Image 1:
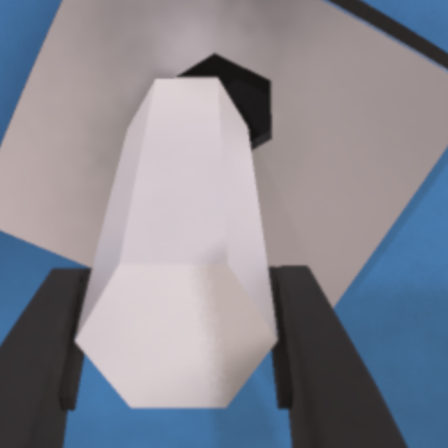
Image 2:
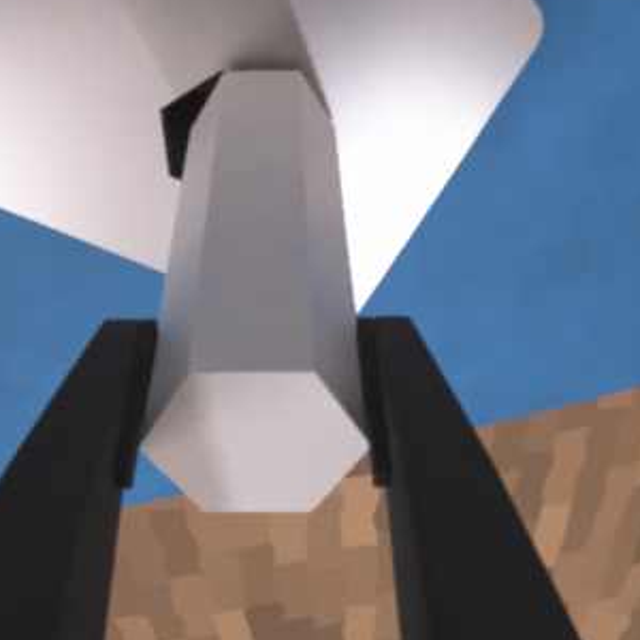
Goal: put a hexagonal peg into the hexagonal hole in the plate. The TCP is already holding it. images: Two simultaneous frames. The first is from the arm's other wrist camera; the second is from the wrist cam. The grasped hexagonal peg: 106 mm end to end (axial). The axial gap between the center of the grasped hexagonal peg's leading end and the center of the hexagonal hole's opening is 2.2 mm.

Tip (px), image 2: [263, 127]

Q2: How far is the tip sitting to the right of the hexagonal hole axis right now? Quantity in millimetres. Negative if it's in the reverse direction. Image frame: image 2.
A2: +8.4
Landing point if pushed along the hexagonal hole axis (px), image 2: [263, 124]
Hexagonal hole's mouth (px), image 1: [217, 112]
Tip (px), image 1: [187, 127]
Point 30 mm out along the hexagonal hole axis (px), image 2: [221, 196]

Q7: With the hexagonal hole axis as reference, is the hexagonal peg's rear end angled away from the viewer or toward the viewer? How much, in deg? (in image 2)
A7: 2 deg away

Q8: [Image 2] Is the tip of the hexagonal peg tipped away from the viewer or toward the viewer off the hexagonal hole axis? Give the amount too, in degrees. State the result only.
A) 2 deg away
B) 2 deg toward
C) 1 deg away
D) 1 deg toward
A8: B
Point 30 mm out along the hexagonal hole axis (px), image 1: [219, 154]
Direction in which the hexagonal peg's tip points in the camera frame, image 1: [-0.02, -0.53, 0.85]
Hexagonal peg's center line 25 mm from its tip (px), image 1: [185, 160]
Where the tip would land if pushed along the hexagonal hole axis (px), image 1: [187, 124]
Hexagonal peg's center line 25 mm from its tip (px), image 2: [261, 178]
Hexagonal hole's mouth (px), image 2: [228, 138]
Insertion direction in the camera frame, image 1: [-0.02, -0.56, 0.83]

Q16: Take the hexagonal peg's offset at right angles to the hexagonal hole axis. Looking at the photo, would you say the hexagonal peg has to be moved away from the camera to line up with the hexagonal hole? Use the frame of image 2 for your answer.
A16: Yes

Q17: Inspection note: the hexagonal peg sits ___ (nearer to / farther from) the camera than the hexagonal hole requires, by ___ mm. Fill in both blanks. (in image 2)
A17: Nearer to, 4.7 mm

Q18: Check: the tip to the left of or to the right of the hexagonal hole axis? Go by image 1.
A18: Left

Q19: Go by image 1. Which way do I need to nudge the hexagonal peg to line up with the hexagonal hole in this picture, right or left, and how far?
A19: Right, 8.7 mm
